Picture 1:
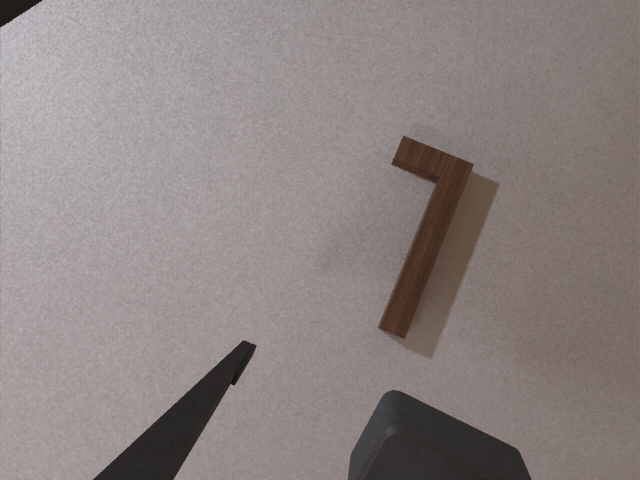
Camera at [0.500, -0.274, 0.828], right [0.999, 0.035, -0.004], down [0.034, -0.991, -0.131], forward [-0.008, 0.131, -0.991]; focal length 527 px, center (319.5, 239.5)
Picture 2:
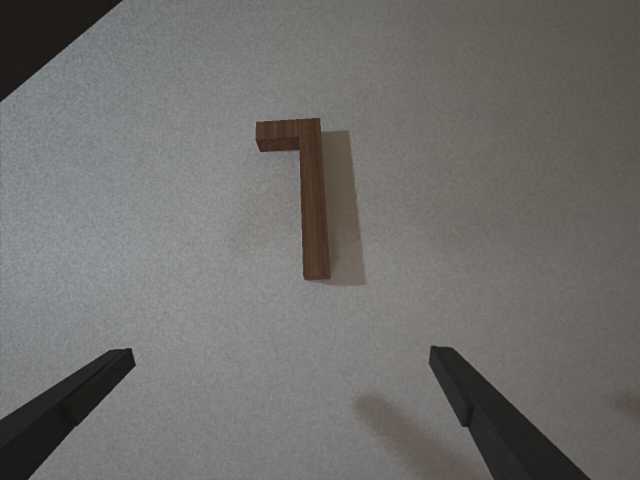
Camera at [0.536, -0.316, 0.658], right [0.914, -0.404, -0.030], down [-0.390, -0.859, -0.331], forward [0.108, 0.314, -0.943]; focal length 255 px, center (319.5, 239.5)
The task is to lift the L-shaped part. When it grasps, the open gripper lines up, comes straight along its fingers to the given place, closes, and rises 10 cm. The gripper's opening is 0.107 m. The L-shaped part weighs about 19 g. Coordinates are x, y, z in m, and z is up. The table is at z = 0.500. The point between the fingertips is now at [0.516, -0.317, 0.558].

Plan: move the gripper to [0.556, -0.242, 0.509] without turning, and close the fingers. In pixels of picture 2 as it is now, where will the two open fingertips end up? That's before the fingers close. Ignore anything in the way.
[227, 207] and [391, 203]

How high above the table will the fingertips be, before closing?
0.009 m

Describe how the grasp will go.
It's held firmly, and lifts cleanly.

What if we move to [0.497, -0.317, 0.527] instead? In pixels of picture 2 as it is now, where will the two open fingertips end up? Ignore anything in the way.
[140, 367] and [367, 366]
